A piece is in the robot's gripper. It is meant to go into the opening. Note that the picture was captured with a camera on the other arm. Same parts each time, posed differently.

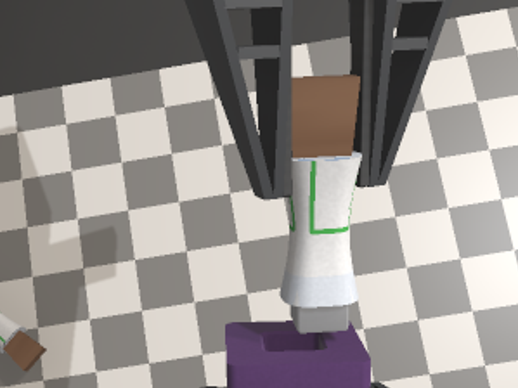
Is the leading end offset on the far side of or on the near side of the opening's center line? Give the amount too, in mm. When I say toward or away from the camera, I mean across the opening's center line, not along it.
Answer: far side, 2.3 mm

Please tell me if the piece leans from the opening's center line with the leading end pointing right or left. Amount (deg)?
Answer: 0°

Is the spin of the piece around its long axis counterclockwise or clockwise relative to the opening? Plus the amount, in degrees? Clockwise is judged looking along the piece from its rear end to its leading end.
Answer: counterclockwise, 4°

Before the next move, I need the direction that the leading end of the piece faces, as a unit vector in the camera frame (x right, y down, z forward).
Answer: [0.04, 0.95, 0.31]

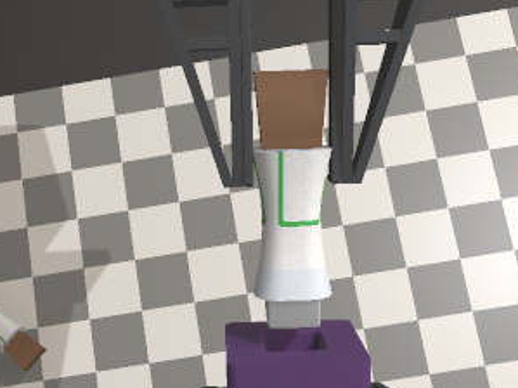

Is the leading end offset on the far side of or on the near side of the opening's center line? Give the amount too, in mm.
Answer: 0.0 mm

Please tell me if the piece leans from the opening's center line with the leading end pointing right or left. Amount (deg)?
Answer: 0°

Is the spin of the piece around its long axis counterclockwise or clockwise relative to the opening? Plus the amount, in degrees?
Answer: 0°

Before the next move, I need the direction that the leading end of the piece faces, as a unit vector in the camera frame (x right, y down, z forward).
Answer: [0.04, 0.97, 0.24]

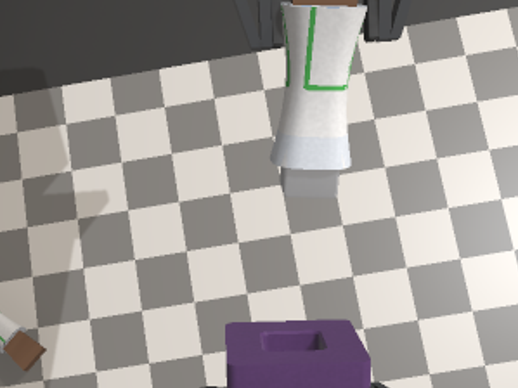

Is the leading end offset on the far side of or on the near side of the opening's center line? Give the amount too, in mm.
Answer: far side, 1.8 mm

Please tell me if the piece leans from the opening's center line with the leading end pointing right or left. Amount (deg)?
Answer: left, 5°

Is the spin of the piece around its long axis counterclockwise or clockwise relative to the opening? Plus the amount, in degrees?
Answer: 0°

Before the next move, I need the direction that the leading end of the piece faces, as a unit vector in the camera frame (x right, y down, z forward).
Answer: [-0.03, 0.92, 0.39]

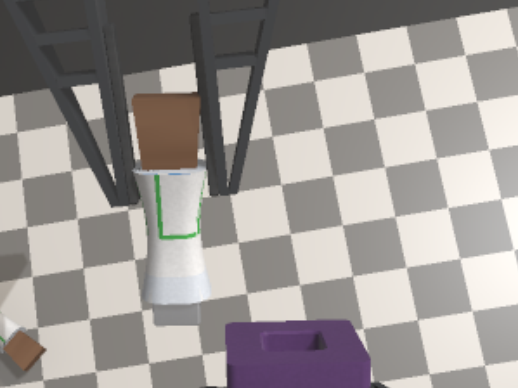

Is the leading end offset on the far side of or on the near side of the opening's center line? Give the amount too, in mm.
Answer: far side, 15.2 mm

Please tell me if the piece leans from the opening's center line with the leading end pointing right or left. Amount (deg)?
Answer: 0°

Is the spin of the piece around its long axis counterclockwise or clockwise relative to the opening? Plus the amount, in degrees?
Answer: 0°

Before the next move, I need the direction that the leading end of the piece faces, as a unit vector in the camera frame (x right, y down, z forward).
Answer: [0.03, 0.92, 0.39]

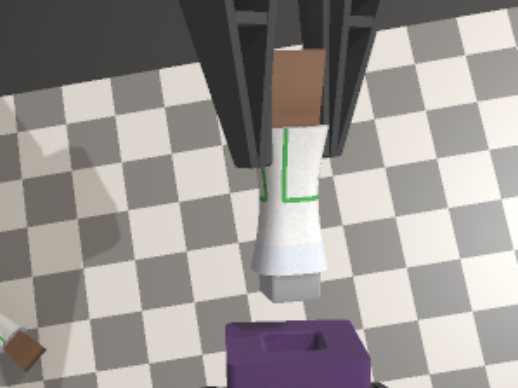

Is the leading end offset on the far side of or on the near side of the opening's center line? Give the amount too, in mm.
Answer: far side, 5.2 mm

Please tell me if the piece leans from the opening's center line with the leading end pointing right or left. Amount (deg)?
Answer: 0°

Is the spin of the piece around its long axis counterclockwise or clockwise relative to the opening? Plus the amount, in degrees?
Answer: counterclockwise, 13°

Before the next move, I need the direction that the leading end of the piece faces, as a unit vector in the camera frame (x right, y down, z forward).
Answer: [0.04, 0.97, 0.24]

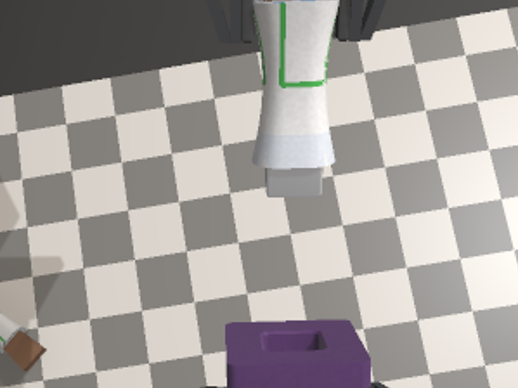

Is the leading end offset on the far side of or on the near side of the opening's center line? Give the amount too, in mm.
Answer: near side, 1.7 mm

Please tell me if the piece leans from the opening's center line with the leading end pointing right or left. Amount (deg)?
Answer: left, 1°

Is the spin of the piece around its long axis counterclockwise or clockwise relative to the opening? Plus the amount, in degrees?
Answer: clockwise, 2°

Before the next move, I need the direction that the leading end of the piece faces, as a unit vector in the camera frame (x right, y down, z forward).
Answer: [0.03, 0.92, 0.39]

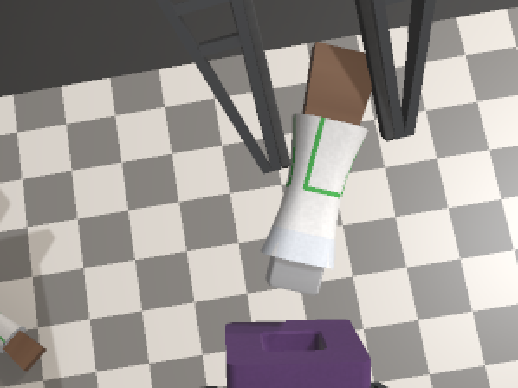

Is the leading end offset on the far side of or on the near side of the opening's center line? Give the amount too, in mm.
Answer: far side, 5.2 mm

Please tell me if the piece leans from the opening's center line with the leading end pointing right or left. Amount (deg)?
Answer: left, 14°

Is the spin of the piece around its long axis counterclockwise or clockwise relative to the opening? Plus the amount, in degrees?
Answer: 0°

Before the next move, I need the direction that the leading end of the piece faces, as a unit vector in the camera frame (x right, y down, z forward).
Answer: [-0.22, 0.97, 0.11]

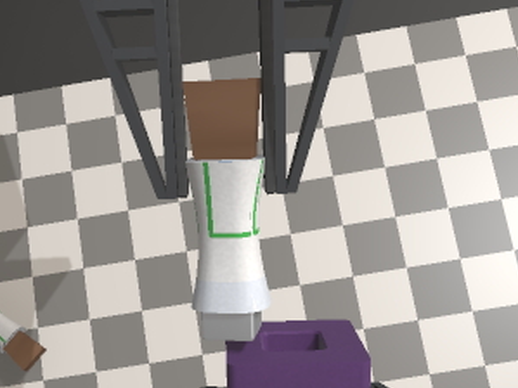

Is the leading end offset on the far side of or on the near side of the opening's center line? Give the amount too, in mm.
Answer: near side, 3.3 mm

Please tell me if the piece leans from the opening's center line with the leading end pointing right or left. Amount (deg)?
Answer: right, 1°

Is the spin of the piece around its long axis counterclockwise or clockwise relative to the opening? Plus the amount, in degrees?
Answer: clockwise, 12°

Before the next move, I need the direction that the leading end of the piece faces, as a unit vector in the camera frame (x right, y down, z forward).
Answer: [0.05, 0.97, 0.24]
